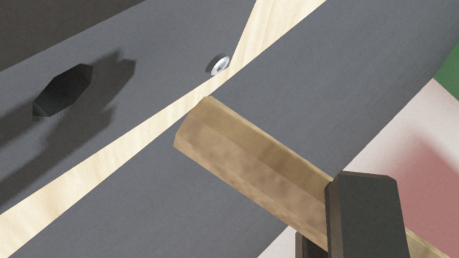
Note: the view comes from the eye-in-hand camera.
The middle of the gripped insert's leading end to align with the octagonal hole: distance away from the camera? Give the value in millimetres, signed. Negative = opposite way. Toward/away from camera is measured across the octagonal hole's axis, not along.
-6.7
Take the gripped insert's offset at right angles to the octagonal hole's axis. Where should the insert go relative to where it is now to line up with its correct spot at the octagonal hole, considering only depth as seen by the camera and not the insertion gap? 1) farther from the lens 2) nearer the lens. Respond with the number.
2
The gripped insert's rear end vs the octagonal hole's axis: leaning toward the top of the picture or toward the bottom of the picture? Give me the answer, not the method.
up
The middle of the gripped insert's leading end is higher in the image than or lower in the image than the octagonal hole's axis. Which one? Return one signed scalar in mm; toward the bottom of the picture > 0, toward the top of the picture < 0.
-8.6
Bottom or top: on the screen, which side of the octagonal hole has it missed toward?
top
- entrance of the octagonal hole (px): [66, 93]
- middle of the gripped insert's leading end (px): [192, 120]
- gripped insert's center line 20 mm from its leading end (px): [319, 207]
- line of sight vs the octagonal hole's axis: 65 degrees
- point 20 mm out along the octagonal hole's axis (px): [181, 210]
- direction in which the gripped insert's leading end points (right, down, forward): [-0.83, -0.56, 0.05]
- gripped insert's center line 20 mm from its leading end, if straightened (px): [302, 228]
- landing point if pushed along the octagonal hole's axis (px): [133, 62]
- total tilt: 11 degrees
